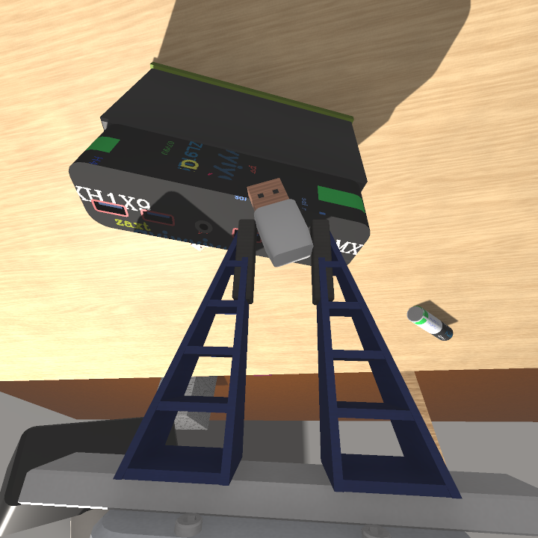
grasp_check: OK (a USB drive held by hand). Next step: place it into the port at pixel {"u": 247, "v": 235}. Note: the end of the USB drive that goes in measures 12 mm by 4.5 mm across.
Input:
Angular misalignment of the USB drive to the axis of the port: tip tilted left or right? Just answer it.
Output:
Left
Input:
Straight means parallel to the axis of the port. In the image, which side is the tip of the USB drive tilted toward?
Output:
Left
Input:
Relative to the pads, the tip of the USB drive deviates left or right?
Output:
Left
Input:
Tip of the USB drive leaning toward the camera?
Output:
Yes
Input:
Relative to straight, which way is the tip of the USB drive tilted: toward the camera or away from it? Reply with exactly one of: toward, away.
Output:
toward
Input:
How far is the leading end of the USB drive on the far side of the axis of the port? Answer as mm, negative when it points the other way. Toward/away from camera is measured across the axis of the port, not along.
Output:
-31.2
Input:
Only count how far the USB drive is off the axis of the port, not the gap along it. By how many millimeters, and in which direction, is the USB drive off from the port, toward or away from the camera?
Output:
31.2 mm toward the camera
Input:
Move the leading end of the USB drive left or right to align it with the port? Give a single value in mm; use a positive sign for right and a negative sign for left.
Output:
-3.3
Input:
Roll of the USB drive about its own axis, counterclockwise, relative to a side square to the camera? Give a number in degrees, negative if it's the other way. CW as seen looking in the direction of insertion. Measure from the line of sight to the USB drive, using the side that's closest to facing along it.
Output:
-13
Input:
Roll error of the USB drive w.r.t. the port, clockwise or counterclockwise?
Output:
Counterclockwise
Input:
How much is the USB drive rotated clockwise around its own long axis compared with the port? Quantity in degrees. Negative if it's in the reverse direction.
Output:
-16
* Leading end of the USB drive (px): (263, 186)
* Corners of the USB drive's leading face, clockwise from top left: (246, 186), (279, 177), (279, 186), (248, 195)
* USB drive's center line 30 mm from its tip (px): (293, 256)
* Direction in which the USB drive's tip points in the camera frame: [-0.31, -0.85, 0.43]
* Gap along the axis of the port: 4.7 mm
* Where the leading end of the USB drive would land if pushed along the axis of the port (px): (264, 178)
